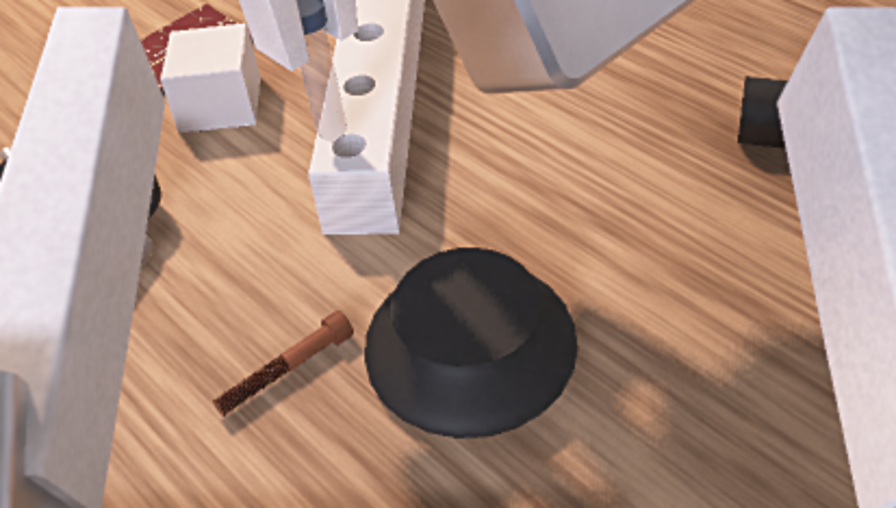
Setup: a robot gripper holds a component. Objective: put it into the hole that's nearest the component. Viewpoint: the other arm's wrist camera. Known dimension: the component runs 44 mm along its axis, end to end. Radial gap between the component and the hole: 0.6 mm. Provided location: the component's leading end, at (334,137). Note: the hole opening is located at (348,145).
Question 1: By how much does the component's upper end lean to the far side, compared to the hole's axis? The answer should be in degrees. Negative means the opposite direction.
0
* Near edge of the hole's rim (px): (351,156)
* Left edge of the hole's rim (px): (331,149)
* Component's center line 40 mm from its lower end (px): (306,18)
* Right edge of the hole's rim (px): (366,142)
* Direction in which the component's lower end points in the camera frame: [0.11, 0.74, 0.66]
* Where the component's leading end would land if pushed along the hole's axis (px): (336,149)
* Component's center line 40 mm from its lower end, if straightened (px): (308,17)
